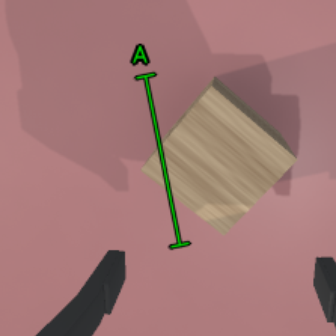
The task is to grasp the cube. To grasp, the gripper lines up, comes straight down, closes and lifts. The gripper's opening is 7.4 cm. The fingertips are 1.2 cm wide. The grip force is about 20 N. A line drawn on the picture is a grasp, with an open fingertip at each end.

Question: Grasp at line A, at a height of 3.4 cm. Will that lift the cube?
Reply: No.
